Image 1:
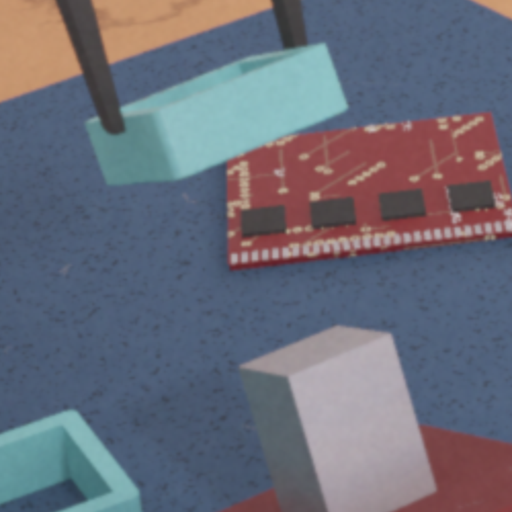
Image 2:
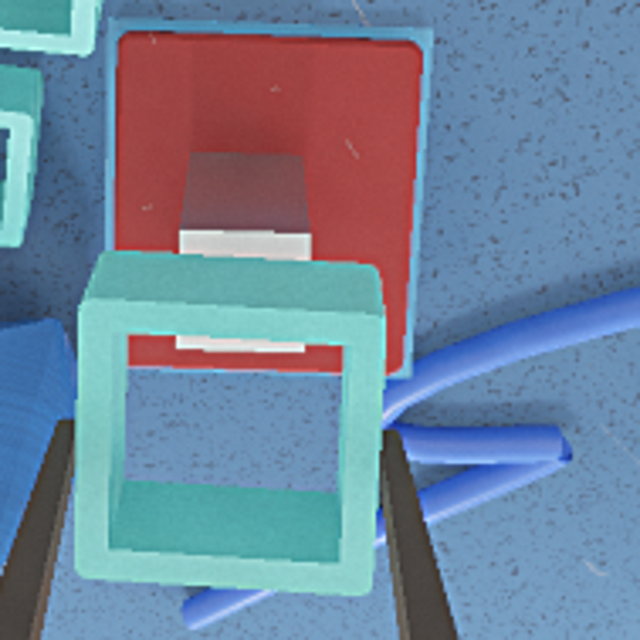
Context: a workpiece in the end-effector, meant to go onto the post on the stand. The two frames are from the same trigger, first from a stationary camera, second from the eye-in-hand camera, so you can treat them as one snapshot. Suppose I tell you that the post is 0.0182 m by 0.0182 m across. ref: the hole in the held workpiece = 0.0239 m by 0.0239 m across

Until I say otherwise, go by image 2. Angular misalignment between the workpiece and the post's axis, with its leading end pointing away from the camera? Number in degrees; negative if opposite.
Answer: 3
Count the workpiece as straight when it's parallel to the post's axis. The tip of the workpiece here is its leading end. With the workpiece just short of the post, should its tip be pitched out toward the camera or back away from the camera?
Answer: Out toward the camera
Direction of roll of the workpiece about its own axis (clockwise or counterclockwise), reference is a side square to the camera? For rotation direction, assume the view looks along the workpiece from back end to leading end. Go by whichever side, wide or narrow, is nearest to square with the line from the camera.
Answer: Counterclockwise
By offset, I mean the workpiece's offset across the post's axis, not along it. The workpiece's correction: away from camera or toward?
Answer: Away from the camera.
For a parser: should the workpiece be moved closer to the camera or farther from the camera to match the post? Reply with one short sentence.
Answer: It should be moved farther from the camera.
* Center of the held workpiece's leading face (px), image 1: (226, 148)
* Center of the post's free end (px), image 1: (313, 350)
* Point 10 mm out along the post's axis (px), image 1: (295, 289)
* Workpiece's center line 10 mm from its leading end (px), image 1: (204, 88)
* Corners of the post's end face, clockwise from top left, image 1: (237, 366), (337, 325), (390, 333), (288, 376)
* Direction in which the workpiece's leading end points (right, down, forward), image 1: [0.33, 0.94, 0.06]
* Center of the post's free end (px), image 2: (242, 291)
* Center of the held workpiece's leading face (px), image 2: (233, 386)
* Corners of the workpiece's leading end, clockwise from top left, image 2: (98, 247), (380, 263), (366, 522), (92, 505)
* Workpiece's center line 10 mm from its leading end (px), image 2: (227, 444)
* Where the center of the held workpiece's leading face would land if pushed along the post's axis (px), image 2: (238, 237)
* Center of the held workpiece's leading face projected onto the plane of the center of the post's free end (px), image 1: (285, 348)
